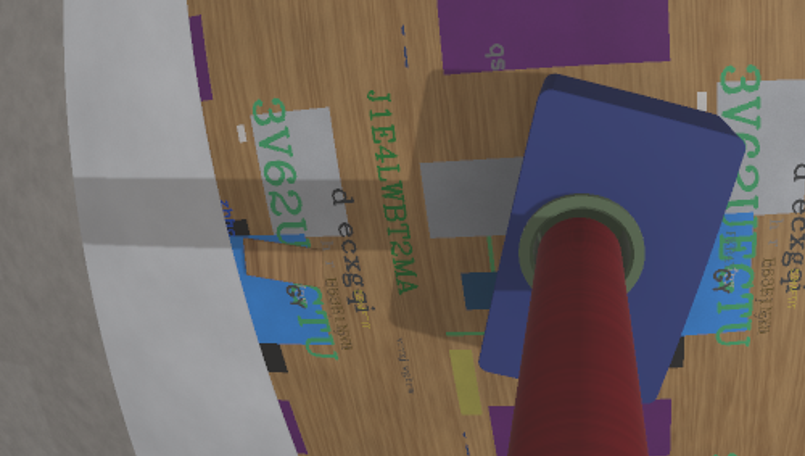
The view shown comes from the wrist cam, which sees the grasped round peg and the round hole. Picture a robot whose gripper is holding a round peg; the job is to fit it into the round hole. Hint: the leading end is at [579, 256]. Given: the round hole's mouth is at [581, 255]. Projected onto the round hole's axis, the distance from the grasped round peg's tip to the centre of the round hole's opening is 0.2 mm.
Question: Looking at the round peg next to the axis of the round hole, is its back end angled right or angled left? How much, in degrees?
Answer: 0°
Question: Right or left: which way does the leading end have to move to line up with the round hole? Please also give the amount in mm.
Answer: Right, 0.8 mm
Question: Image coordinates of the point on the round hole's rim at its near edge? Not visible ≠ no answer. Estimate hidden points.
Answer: [582, 210]
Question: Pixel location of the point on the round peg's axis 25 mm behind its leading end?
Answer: [579, 289]
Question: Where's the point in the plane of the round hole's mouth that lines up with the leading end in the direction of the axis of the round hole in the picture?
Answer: [579, 256]
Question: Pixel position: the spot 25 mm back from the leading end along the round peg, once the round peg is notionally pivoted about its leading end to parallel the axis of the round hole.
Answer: [579, 289]
